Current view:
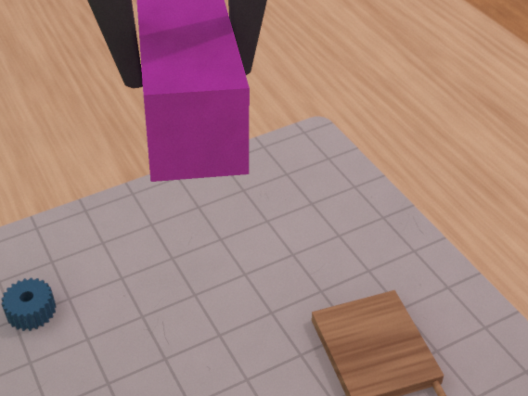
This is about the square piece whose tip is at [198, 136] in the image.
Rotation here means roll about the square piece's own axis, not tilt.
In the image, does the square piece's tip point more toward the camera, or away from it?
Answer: toward
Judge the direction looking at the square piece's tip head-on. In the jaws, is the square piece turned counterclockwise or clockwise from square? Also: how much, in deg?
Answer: clockwise, 3°
